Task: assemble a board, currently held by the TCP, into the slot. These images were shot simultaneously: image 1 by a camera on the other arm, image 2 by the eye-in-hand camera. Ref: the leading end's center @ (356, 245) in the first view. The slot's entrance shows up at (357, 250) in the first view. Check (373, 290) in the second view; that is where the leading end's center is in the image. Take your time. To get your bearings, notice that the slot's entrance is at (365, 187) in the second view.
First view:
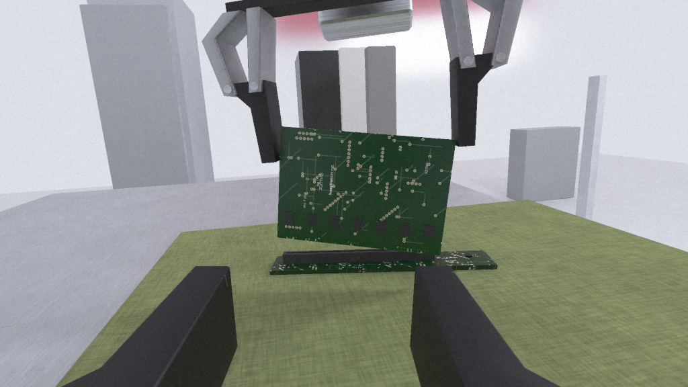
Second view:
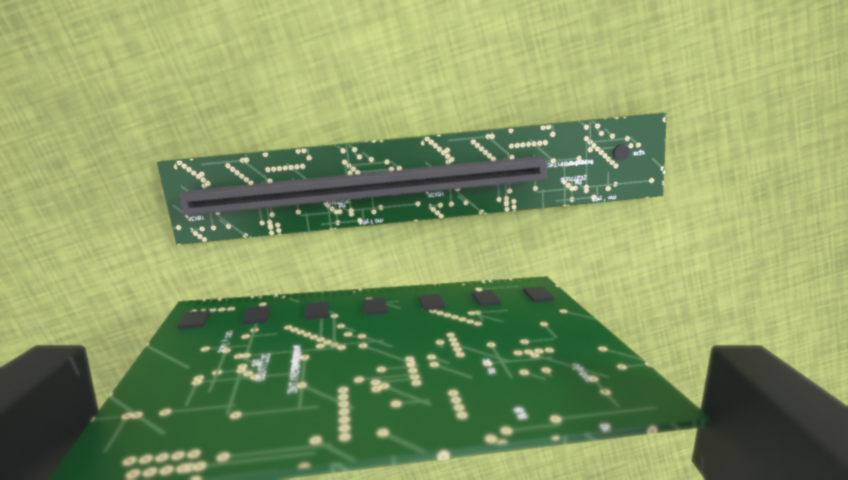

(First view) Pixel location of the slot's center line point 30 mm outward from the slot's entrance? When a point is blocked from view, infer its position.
(356, 208)
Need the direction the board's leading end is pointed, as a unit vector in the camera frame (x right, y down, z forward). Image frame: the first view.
[-0.07, 0.97, 0.22]
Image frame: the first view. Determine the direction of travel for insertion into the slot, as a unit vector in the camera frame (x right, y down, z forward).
[0.05, 0.98, 0.21]
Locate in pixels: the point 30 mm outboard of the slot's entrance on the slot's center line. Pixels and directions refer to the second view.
(358, 212)
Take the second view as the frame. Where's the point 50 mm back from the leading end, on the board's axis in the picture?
(393, 392)
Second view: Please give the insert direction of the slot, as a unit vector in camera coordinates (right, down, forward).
[-0.05, -0.28, 0.96]
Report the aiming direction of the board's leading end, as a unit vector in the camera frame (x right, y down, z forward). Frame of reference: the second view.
[-0.17, -0.27, 0.95]
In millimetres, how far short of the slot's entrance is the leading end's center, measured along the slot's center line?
13.4 mm
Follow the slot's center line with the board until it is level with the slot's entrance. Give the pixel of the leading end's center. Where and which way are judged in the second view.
(375, 273)
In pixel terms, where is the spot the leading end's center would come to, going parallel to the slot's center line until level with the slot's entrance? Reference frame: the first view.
(357, 266)
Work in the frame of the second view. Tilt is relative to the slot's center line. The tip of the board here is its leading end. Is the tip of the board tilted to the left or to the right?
The tip is tilted to the left.
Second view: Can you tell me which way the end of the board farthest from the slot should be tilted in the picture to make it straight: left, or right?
Left
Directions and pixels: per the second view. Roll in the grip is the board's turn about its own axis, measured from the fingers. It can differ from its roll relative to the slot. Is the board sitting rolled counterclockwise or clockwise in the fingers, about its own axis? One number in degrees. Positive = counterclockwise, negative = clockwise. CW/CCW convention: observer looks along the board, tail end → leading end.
0
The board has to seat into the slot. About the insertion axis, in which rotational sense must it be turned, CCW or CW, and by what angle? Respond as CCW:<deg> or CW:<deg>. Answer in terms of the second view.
CCW:5
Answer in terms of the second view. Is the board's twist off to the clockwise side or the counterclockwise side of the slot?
clockwise
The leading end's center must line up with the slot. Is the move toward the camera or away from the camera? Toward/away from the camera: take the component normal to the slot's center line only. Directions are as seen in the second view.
toward
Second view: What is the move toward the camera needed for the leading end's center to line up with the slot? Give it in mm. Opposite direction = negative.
+24.8
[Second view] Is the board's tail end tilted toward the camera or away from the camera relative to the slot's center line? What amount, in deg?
toward, 2 deg
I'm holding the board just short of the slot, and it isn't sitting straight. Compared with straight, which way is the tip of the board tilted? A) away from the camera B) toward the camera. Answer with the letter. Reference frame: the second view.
A
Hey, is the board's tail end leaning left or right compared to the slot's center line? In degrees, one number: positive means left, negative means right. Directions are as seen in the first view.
-7
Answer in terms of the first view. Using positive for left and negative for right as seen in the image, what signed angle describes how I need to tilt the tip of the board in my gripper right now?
-7°
